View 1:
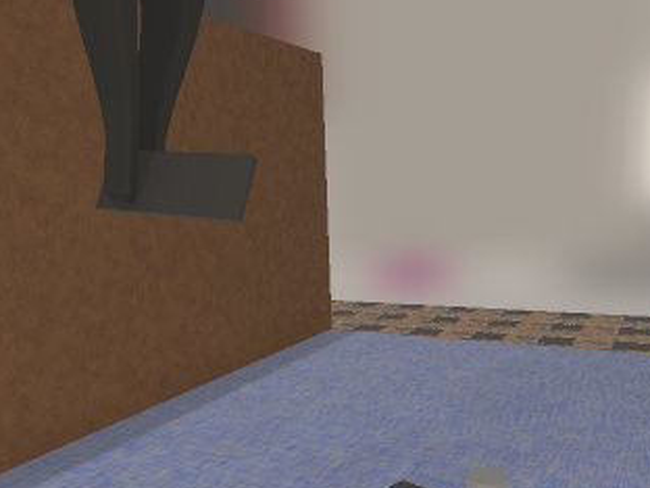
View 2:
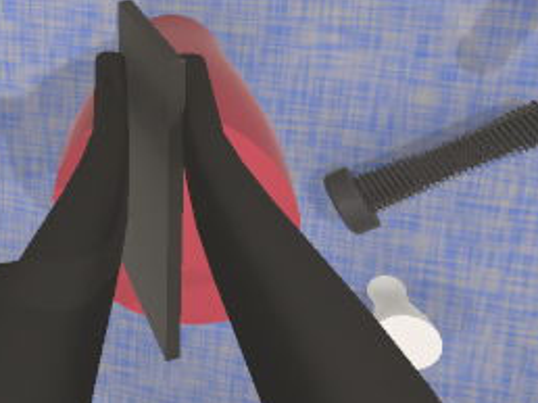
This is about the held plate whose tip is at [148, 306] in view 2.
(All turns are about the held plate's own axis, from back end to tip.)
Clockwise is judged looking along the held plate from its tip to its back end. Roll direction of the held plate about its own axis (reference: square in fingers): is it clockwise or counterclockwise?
Clockwise
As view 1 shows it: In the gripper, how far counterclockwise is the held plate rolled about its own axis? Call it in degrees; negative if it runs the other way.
-20
